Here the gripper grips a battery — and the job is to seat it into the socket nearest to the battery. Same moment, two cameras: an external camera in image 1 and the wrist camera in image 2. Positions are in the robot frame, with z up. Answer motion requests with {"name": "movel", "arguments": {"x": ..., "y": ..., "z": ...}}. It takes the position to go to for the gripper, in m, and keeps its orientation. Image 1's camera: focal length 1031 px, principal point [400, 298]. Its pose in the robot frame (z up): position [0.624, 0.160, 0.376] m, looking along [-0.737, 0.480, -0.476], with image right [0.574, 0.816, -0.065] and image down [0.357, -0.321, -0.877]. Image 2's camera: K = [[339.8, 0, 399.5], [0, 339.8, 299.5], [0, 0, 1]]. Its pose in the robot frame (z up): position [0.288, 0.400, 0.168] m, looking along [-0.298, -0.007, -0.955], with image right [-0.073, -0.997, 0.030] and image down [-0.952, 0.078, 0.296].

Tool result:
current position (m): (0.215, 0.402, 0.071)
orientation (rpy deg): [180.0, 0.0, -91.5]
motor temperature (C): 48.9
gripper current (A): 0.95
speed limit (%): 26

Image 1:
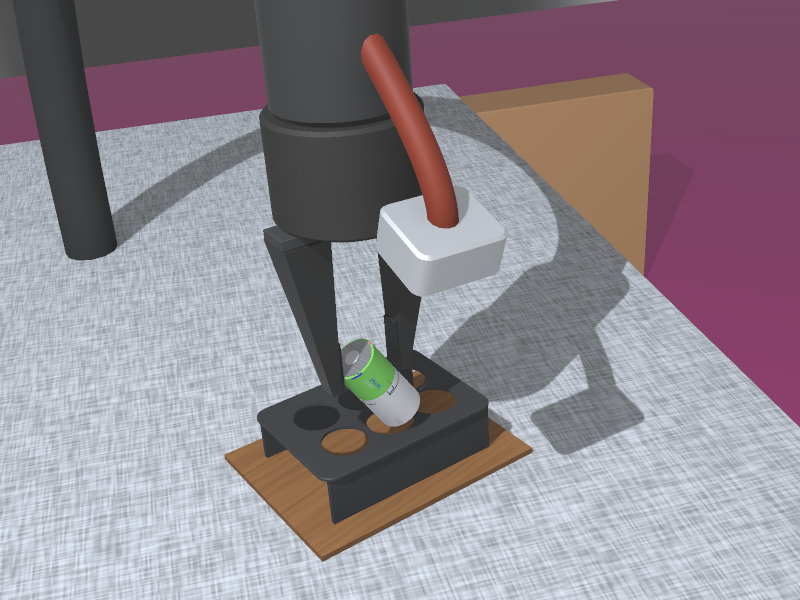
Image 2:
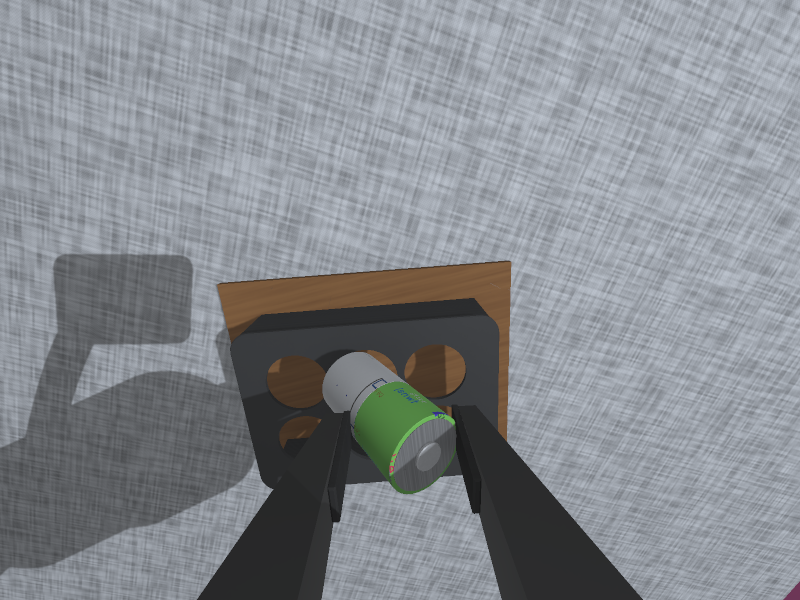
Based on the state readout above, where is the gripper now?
(0.215, 0.402, 0.071)
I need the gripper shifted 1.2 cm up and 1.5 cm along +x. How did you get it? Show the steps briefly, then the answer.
Now at (0.215, 0.402, 0.071)
Move by (0.015, 0.000, 0.012)
x: 0.215 + 0.015 = 0.230
y: 0.402 + 0.000 = 0.402
z: 0.071 + 0.012 = 0.083
=> {"name": "movel", "arguments": {"x": 0.230, "y": 0.402, "z": 0.083}}
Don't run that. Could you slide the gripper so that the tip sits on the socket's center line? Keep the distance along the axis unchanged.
{"name": "movel", "arguments": {"x": 0.211, "y": 0.397, "z": 0.071}}
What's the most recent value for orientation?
[180.0, 0.0, -91.5]
